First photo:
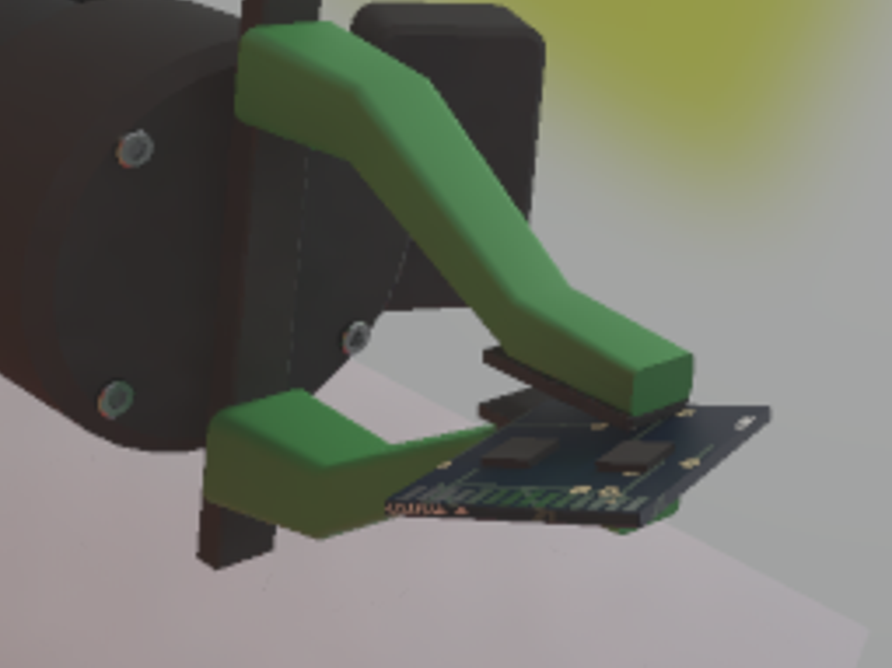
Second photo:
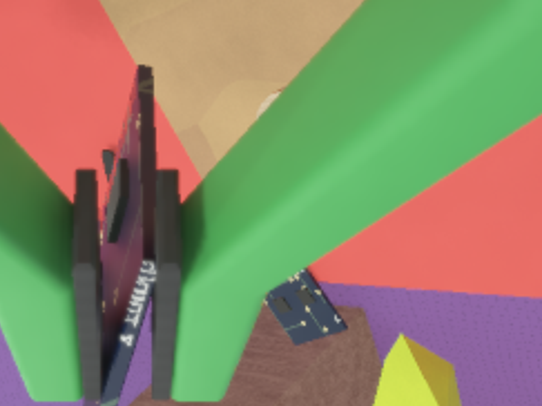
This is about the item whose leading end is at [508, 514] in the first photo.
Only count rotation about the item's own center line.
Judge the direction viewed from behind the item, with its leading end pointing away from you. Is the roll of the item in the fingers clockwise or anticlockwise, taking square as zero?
clockwise
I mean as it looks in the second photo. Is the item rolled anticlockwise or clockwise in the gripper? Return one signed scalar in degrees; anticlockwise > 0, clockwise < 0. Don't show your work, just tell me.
-12
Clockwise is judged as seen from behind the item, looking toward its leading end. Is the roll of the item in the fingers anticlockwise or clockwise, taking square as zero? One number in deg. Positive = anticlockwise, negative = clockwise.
-12
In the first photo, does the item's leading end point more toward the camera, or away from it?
toward
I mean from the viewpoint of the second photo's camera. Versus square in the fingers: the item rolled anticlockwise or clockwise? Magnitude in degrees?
12° clockwise
